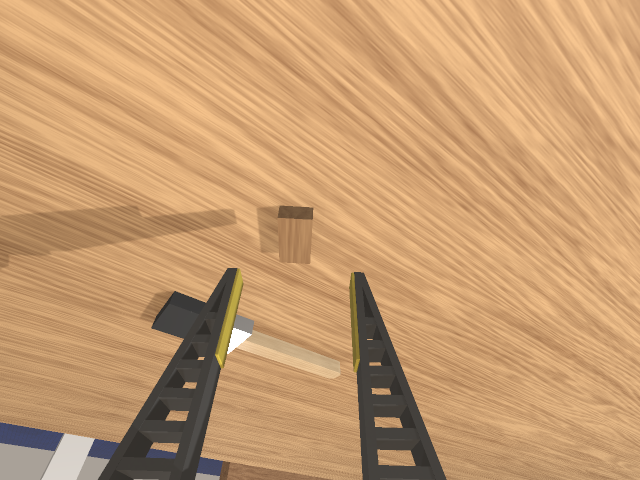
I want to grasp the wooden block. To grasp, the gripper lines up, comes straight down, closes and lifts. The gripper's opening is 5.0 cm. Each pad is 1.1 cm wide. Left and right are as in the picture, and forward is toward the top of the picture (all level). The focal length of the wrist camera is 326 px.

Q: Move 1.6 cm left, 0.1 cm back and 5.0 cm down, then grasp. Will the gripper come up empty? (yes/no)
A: yes
